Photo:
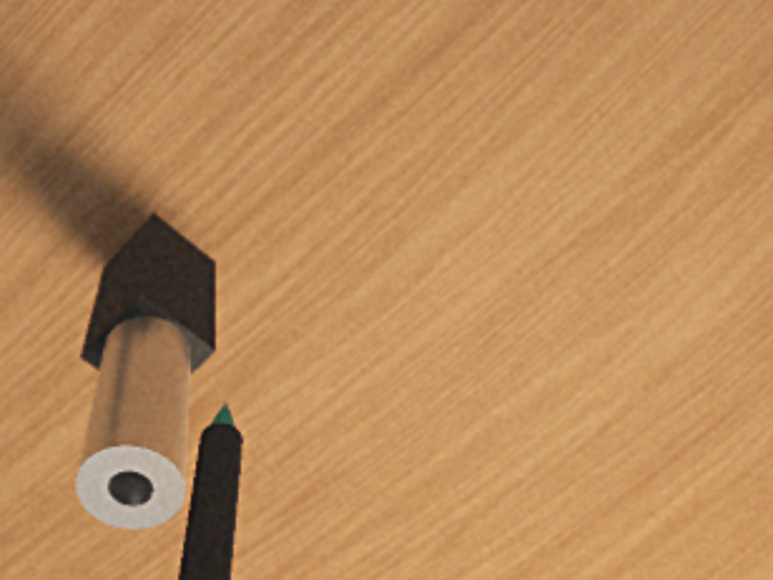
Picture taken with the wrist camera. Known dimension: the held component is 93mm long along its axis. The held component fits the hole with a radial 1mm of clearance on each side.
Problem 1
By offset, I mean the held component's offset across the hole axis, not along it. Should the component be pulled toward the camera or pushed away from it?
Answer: pushed
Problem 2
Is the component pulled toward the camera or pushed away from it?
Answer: pulled
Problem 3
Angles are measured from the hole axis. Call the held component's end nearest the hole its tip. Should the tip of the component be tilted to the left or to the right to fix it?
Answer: The tip should be tilted to the left.
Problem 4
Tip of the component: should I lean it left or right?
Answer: Left.
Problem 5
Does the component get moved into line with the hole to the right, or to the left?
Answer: left
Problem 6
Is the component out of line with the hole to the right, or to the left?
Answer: right
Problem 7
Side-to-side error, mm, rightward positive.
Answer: 18 mm
